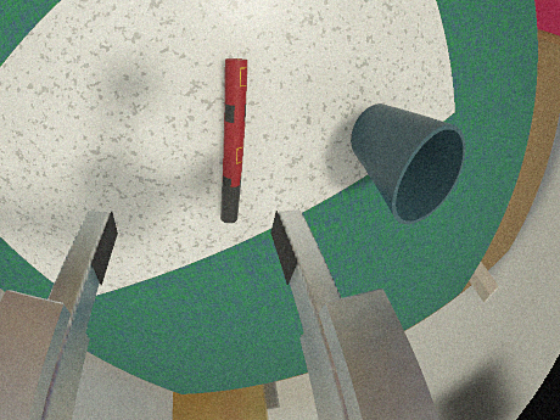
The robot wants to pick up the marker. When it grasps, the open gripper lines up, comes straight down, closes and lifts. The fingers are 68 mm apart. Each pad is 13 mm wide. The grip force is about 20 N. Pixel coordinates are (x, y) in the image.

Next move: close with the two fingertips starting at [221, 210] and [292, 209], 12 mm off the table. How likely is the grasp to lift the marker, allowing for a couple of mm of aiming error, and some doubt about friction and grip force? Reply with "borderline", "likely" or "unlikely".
unlikely
